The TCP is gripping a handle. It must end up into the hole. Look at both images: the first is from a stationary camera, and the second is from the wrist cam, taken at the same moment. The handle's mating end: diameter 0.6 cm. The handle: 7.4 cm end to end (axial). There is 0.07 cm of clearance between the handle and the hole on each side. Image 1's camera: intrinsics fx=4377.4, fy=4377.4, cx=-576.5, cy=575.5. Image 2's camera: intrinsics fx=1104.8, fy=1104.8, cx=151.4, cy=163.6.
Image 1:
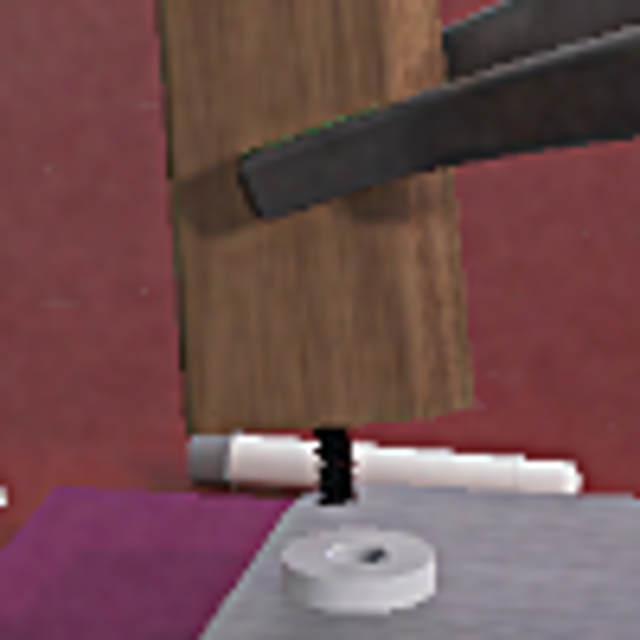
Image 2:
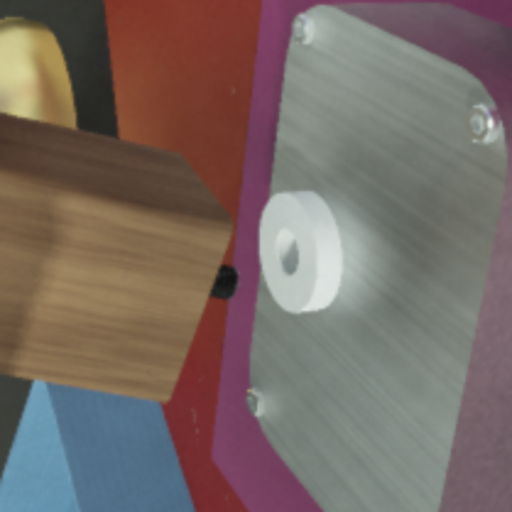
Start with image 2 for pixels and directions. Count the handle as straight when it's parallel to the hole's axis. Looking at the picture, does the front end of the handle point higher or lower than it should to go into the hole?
lower

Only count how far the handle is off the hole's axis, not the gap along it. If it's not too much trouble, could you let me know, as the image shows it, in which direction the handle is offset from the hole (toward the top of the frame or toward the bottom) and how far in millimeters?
Toward the bottom of the frame, 4.1 mm

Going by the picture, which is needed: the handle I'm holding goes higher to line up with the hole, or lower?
higher

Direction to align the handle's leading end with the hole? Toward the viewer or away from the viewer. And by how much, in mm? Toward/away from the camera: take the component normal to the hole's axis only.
3.9 mm toward

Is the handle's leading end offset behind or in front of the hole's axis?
behind
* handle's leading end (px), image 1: (338, 503)
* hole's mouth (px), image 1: (357, 554)
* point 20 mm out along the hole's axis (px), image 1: (356, 413)
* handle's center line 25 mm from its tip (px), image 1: (323, 316)
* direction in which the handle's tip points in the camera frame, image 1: [0.09, 0.99, 0.06]
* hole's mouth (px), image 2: (287, 252)
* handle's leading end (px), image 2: (231, 283)
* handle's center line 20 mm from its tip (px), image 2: (122, 261)
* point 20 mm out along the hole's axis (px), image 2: (178, 264)
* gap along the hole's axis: 9.2 mm
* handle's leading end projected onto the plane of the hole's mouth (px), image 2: (279, 277)
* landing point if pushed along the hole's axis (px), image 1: (338, 567)
